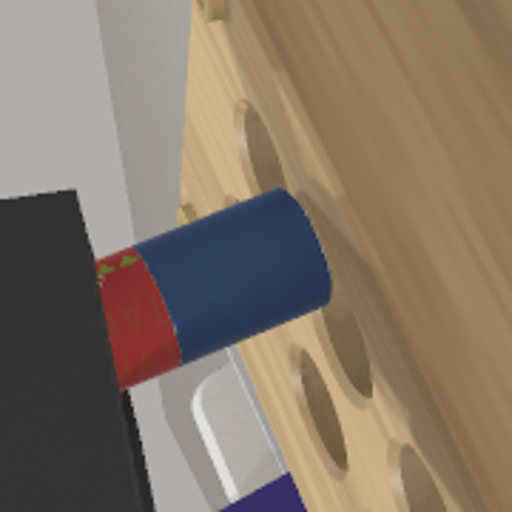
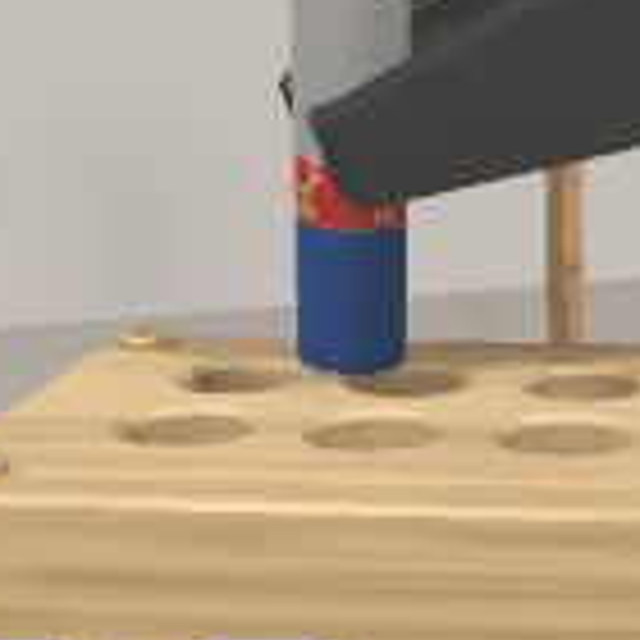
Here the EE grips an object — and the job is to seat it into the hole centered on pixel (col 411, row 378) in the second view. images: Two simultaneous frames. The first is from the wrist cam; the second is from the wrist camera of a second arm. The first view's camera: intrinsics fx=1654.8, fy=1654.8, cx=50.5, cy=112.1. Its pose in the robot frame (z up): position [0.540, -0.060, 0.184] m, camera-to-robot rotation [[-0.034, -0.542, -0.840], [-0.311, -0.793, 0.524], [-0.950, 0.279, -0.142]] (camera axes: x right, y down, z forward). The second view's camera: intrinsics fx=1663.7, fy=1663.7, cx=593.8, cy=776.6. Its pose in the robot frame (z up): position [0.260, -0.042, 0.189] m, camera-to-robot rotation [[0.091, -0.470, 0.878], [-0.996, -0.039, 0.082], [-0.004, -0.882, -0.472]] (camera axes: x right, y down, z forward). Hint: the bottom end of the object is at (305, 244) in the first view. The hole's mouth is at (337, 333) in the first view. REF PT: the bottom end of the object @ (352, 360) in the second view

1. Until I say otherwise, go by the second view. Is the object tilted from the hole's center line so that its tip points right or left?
Left

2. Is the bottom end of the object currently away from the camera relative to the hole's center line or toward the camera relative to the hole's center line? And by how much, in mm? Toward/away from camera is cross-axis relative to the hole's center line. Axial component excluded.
Away, 5.4 mm

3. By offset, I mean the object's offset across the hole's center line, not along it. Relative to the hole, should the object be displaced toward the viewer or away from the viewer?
Toward the viewer

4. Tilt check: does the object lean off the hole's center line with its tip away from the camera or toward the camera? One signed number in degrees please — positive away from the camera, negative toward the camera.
3

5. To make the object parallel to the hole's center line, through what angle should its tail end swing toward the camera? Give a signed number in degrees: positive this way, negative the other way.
-3

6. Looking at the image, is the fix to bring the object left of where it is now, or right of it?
The fix is to bring it right.

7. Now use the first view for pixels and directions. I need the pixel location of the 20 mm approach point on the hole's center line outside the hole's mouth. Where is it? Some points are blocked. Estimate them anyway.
(108, 407)

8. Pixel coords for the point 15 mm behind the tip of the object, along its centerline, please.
(138, 313)

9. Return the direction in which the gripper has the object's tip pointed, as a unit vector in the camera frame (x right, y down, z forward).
[0.92, -0.36, 0.15]

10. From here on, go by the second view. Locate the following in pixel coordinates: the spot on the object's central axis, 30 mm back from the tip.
(350, 26)

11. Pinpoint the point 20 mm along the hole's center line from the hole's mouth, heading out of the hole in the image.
(398, 156)

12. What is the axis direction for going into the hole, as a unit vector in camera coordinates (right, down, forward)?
[0.00, 0.88, 0.47]

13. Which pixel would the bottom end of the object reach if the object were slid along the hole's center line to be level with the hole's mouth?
(352, 366)

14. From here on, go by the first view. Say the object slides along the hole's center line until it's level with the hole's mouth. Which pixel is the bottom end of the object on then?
(311, 243)
